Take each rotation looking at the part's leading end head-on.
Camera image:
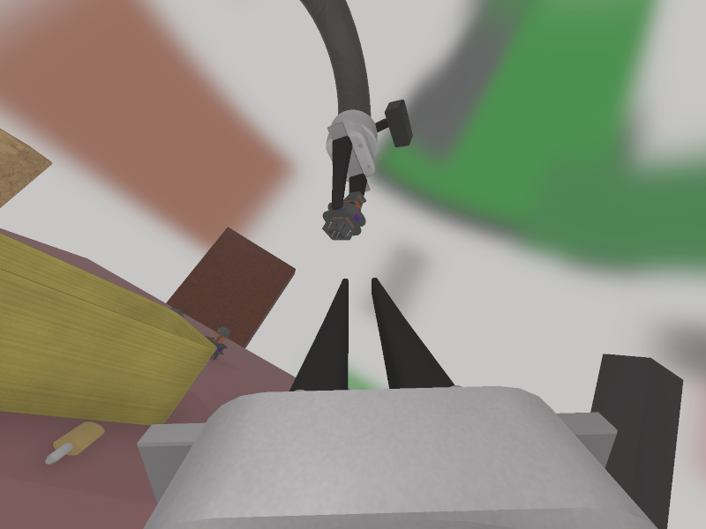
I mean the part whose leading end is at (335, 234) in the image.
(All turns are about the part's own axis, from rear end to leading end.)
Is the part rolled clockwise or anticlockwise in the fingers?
Anticlockwise
